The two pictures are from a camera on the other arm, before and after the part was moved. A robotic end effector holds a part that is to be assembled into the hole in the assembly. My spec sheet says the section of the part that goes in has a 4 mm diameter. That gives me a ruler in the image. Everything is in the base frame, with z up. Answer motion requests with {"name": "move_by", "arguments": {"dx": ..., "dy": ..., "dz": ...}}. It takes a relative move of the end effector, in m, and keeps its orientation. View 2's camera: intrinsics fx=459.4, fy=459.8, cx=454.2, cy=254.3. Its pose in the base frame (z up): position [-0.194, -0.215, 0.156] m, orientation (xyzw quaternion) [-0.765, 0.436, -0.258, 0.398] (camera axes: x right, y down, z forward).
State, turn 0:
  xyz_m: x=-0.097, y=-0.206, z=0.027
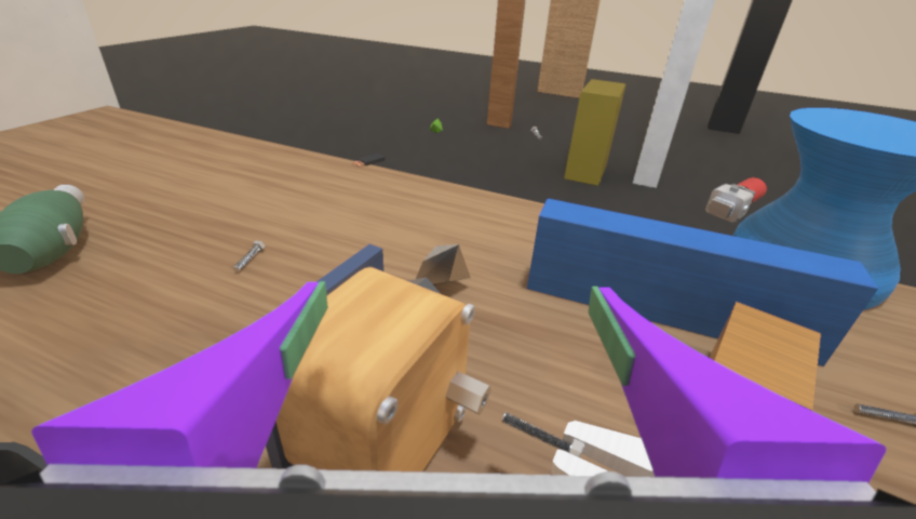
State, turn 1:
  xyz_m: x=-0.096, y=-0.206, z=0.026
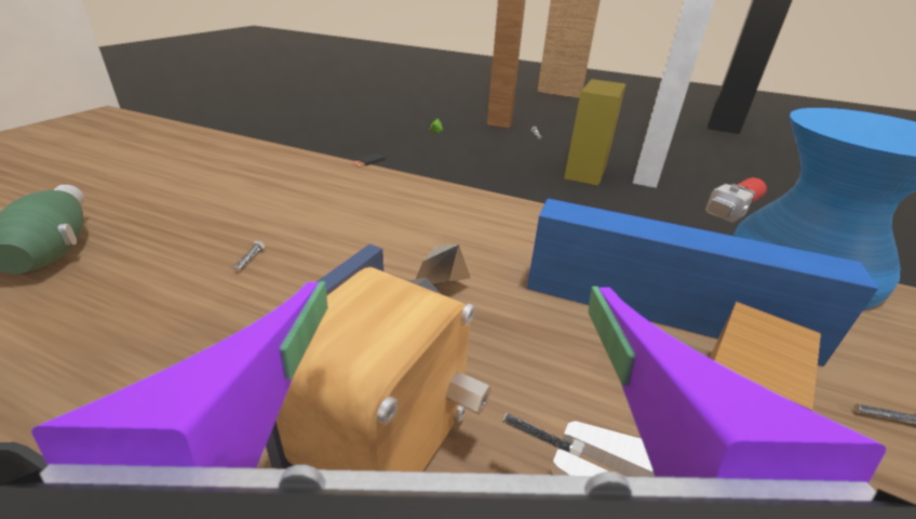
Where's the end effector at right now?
x=-0.096, y=-0.206, z=0.026
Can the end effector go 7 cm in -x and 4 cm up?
{"name": "move_by", "arguments": {"dx": -0.070, "dy": 0.000, "dz": 0.040}}
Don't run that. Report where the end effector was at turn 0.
x=-0.097, y=-0.206, z=0.027
